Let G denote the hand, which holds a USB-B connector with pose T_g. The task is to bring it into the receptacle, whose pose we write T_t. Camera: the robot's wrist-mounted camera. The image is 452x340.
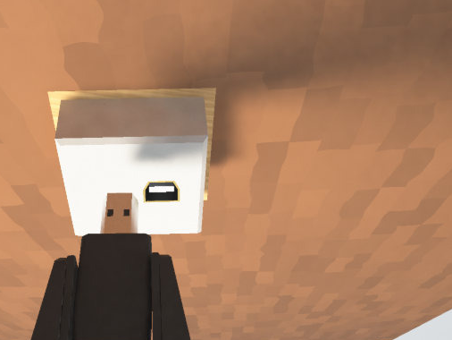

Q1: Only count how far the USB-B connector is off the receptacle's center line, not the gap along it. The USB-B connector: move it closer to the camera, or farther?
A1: Farther

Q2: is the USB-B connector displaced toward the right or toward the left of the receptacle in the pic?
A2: toward the left
